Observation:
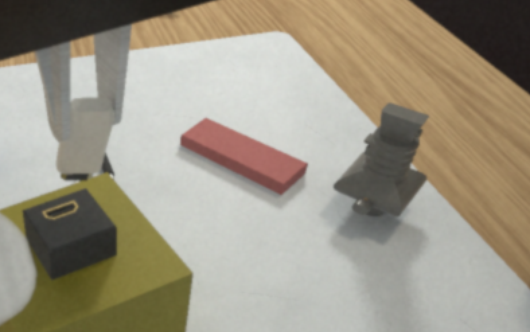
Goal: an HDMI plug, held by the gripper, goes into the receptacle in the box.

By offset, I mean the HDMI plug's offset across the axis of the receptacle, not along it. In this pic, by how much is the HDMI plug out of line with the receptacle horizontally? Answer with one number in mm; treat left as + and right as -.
-7.4 mm
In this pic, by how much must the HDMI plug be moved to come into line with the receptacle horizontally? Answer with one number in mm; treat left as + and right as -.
+7.4 mm
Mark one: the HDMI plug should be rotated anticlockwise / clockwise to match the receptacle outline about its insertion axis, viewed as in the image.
anticlockwise
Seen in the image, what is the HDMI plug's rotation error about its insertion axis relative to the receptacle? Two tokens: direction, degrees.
clockwise 20
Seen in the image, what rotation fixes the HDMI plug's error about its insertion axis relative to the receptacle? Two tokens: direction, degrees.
anticlockwise 20
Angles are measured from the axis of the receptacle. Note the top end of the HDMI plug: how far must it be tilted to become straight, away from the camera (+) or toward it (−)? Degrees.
17°
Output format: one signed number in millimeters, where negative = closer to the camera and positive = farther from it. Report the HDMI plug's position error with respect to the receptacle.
-2.3
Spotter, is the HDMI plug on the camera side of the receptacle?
Yes
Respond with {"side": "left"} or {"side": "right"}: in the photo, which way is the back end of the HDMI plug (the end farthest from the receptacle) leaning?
{"side": "right"}
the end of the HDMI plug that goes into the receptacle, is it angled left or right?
left
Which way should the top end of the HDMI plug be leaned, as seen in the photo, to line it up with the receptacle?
Left
